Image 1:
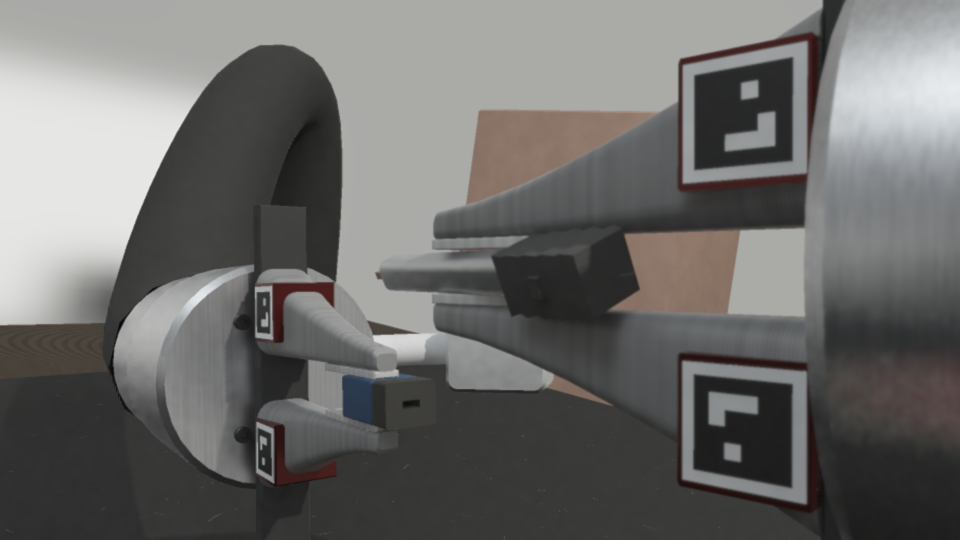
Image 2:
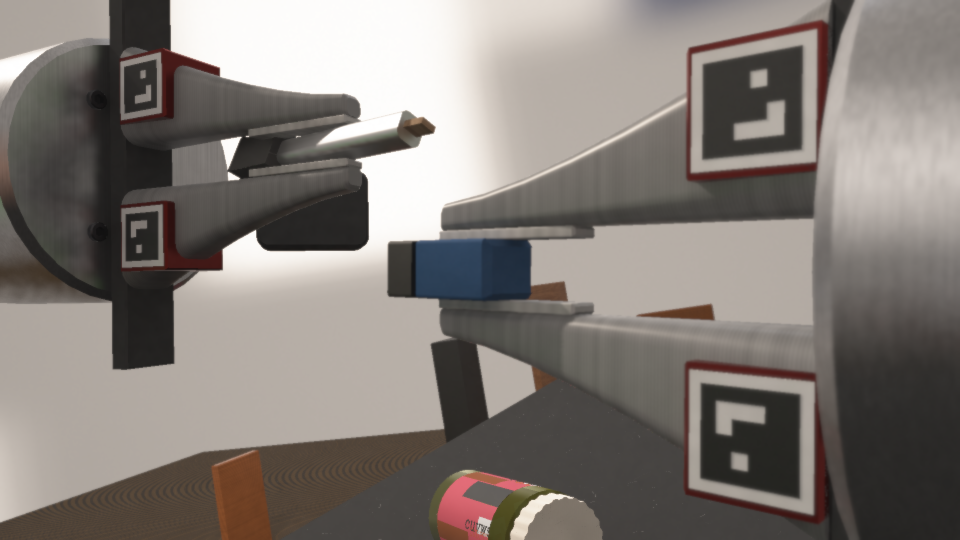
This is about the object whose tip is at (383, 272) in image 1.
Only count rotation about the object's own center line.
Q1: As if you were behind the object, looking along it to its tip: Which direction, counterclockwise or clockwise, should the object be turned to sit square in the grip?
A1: clockwise

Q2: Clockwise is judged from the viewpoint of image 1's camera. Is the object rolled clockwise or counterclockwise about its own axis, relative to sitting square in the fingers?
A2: counterclockwise

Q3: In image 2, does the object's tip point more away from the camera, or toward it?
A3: toward
